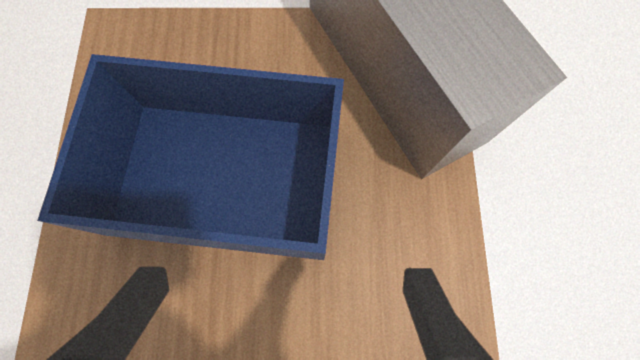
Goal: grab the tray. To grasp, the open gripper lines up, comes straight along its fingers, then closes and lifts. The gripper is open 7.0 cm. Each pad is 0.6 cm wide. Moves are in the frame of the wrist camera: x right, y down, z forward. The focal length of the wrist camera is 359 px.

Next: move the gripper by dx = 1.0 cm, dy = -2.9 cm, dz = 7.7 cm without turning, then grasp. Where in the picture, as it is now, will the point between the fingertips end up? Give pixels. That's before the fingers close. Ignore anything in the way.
[320, 181]

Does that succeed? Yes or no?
Yes
